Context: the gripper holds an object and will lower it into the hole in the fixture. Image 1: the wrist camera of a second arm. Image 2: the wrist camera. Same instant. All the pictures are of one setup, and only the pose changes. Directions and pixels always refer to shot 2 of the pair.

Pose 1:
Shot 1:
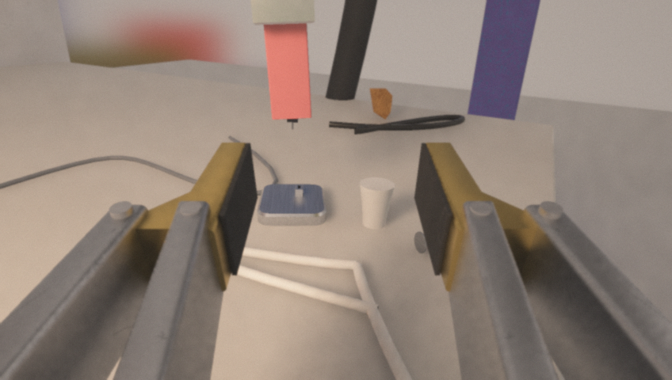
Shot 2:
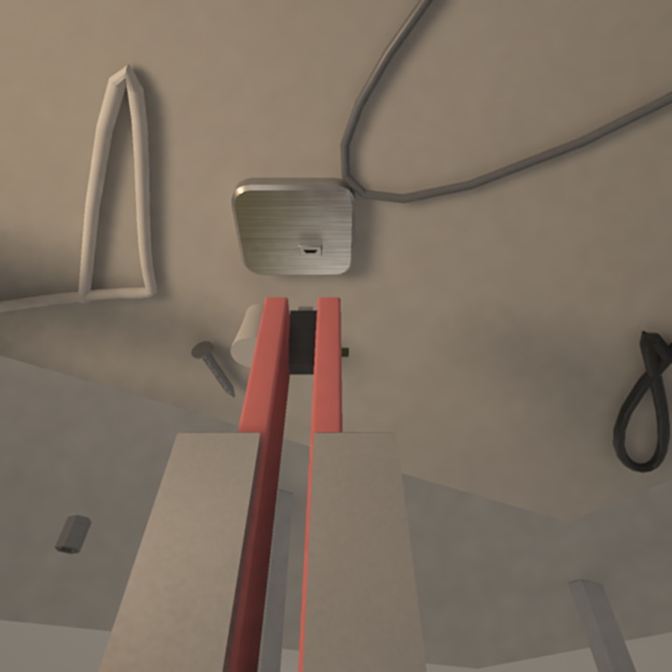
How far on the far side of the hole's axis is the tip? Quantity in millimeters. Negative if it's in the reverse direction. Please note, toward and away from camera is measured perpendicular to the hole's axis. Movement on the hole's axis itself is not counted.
-4.1
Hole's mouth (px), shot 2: x=310, y=251

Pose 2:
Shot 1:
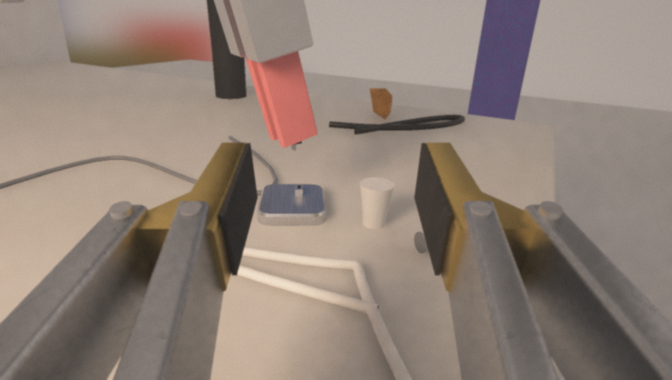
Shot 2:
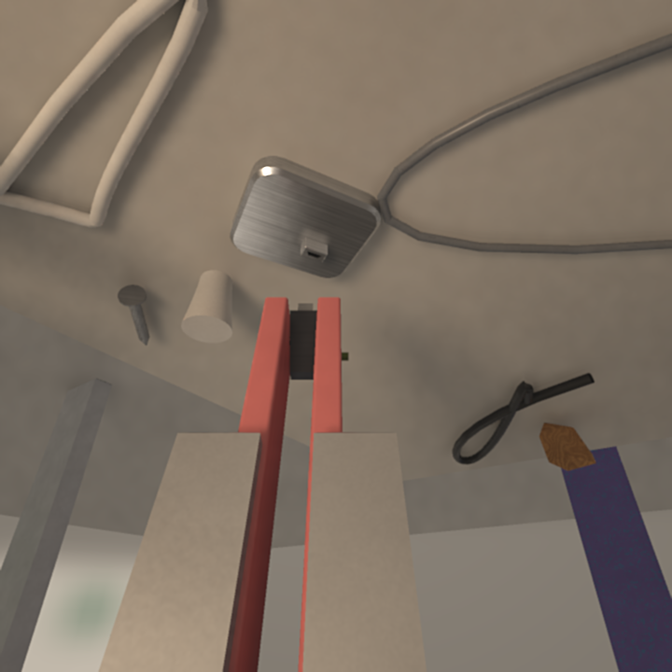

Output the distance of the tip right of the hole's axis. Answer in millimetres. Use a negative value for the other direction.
-2.1

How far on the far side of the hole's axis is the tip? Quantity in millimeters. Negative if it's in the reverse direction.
-4.5
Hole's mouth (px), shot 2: x=313, y=255

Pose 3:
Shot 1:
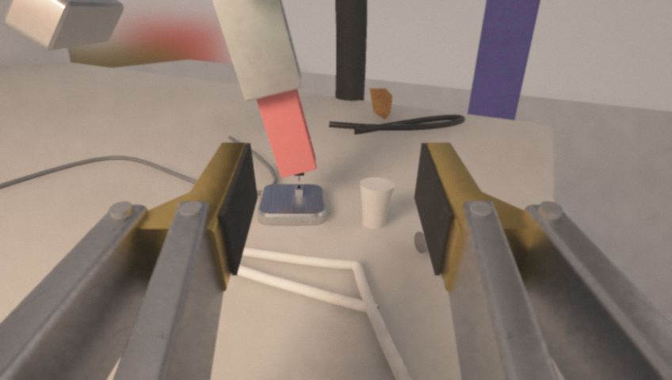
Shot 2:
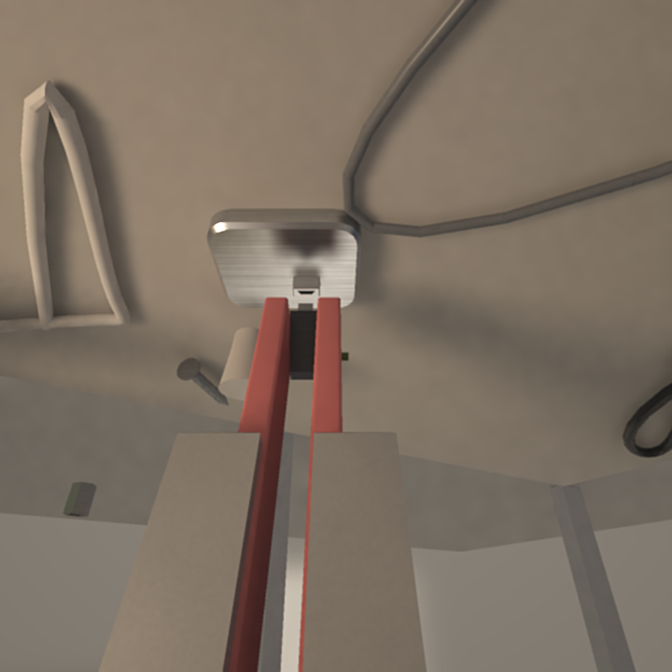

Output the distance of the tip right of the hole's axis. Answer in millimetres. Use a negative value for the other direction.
0.0

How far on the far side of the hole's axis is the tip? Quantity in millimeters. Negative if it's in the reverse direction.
0.0
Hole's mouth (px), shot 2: x=306, y=292

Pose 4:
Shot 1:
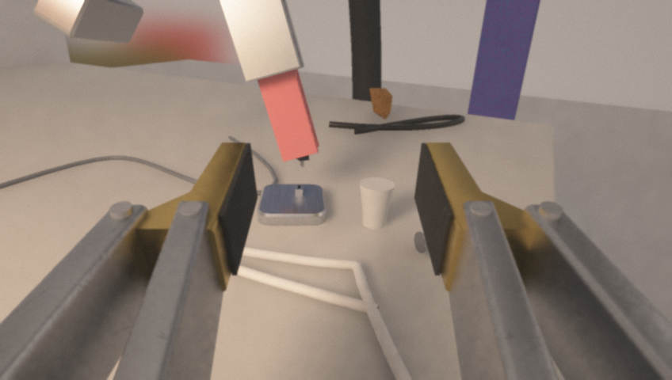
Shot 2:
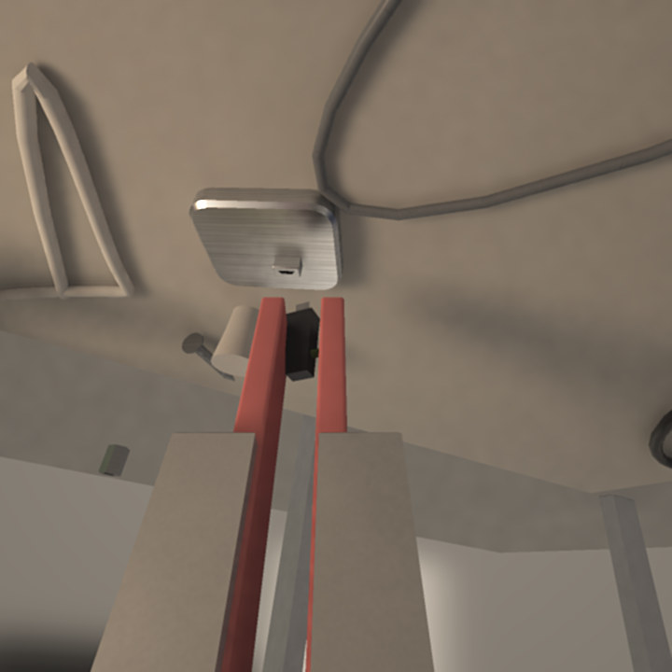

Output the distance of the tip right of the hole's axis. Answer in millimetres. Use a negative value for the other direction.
7.7
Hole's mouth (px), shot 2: x=286, y=272

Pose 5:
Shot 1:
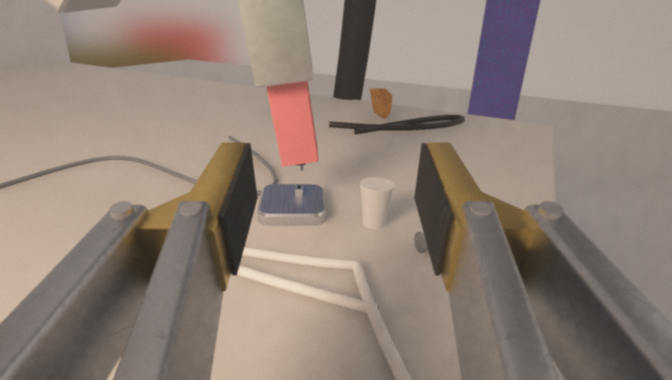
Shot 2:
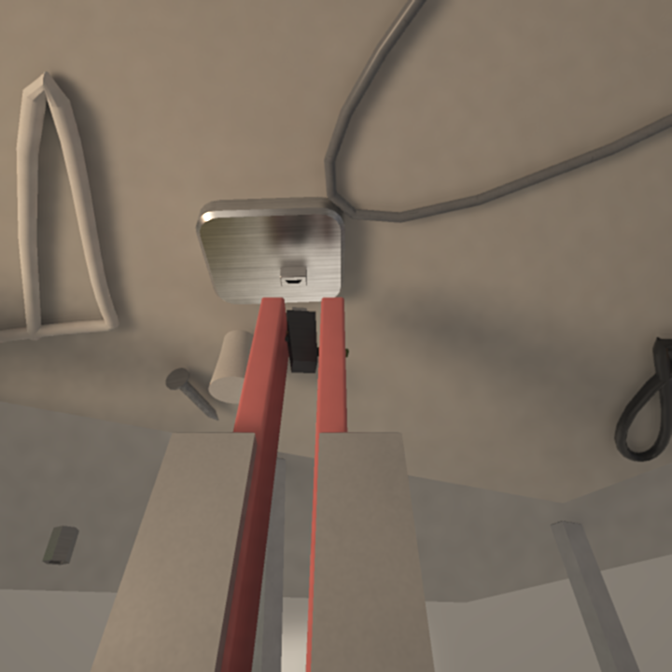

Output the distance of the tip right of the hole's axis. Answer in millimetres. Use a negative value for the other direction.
1.9

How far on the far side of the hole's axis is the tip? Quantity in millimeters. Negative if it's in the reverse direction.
2.0
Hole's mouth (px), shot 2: x=293, y=281

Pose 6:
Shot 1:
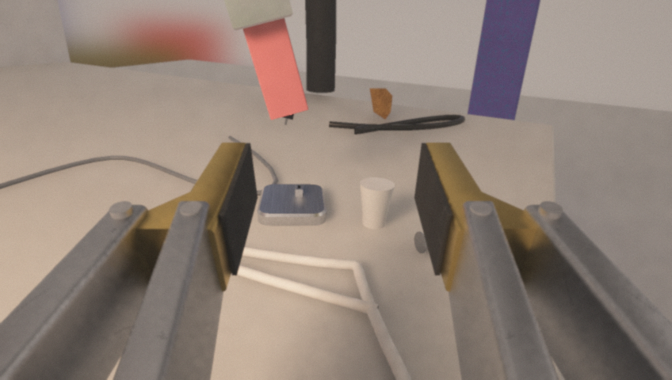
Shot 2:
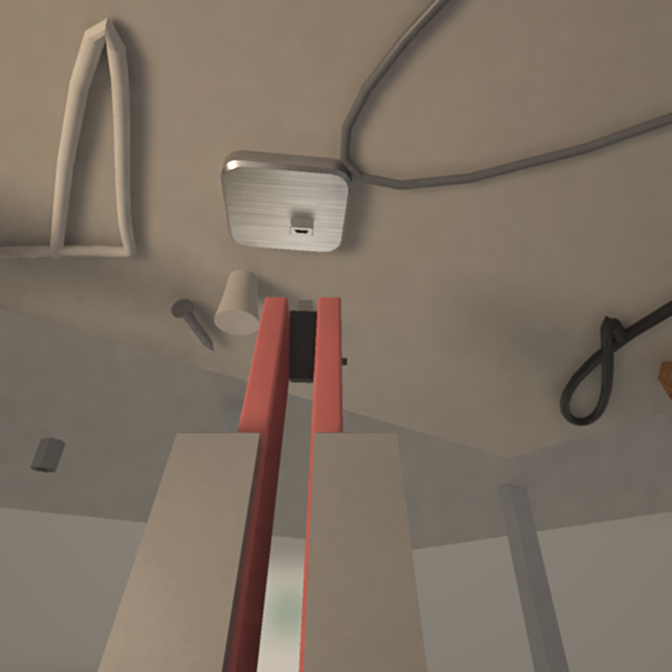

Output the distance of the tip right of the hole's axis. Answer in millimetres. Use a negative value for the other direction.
2.9

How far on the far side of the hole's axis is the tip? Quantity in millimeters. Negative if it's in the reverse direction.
-8.6
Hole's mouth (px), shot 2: x=301, y=231
